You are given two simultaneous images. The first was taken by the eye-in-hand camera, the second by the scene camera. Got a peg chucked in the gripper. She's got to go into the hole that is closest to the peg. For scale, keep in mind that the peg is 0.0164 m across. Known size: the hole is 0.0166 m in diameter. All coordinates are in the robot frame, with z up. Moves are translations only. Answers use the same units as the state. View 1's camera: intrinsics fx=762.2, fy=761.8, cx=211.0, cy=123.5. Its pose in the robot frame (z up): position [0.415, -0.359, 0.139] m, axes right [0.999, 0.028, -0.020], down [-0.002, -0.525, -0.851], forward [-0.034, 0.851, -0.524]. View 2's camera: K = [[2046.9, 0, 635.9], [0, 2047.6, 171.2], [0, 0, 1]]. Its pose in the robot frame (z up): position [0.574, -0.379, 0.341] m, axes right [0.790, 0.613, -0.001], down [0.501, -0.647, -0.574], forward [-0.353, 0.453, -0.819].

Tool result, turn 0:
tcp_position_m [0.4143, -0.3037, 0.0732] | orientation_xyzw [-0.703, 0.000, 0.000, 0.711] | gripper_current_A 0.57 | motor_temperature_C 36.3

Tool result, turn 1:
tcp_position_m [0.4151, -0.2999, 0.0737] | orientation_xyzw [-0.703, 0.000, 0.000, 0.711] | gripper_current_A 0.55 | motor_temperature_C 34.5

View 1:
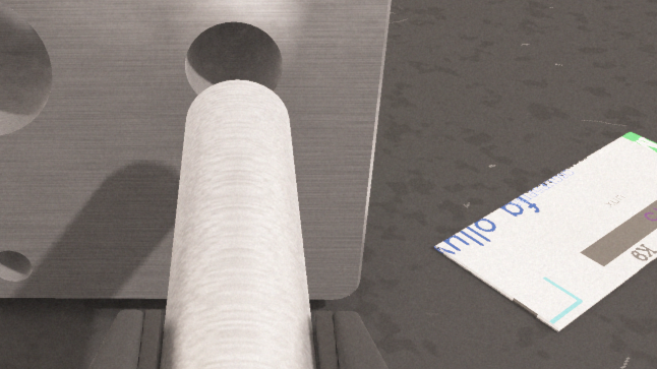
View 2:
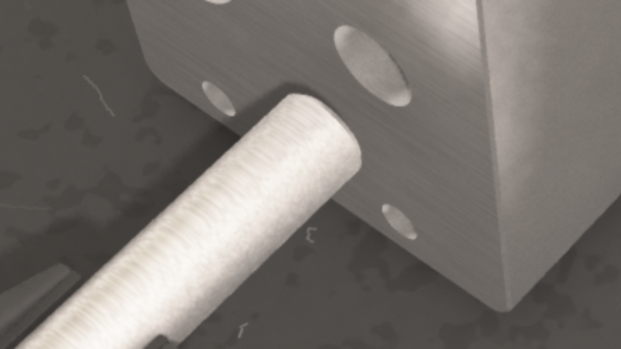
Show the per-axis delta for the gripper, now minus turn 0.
[0.0008, 0.0038, 0.0005]

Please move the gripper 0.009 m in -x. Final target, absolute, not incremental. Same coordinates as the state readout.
[0.4061, -0.2999, 0.0737]

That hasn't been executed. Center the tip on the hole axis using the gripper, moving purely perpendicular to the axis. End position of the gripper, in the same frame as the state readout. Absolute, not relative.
[0.4145, -0.2999, 0.0773]
